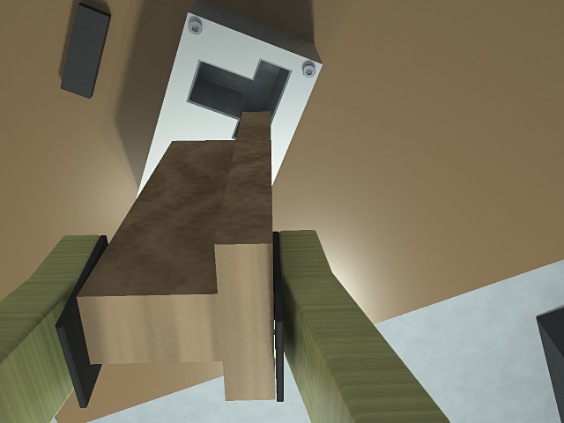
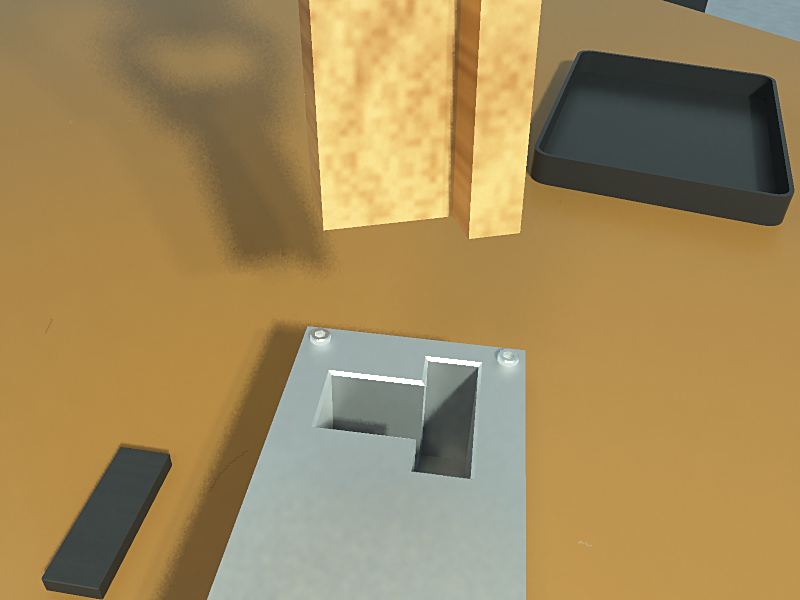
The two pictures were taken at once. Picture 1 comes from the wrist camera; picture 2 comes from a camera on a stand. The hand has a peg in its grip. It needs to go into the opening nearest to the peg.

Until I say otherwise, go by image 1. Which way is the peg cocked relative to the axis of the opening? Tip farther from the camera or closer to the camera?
Farther
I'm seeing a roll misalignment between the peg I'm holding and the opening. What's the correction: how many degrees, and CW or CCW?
21° CW
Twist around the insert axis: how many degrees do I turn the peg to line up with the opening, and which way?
21°, clockwise
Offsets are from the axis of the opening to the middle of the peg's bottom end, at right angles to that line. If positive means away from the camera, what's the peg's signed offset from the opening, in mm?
+5 mm
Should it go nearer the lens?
Yes
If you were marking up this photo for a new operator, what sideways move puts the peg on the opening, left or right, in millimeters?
Right, 1 mm
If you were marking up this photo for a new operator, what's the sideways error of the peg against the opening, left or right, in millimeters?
Left, 1 mm
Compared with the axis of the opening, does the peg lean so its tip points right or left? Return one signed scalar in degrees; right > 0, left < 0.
2
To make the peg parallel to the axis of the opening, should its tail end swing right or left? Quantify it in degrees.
Right, 2°
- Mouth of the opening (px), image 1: (235, 96)
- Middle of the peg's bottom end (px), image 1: (222, 160)
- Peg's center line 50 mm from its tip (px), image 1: (210, 209)
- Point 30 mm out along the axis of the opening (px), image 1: (232, 115)
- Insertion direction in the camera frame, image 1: [-0.03, -0.50, 0.86]
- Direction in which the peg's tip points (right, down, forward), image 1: [-0.02, -0.41, 0.91]
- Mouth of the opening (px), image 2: (398, 406)
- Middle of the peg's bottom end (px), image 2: (404, 204)
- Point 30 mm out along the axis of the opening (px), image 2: (402, 326)
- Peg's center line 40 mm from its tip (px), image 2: (405, 19)
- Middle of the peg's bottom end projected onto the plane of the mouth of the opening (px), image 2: (395, 420)
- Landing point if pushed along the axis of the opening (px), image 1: (231, 105)
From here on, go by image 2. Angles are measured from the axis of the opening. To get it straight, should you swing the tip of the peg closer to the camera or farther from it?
farther
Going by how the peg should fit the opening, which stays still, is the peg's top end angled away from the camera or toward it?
The top end is angled 6 degrees away from the camera.
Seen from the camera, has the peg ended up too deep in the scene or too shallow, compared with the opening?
Too shallow
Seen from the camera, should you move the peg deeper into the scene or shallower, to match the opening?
Deeper
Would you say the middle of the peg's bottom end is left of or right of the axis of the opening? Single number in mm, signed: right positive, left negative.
-1
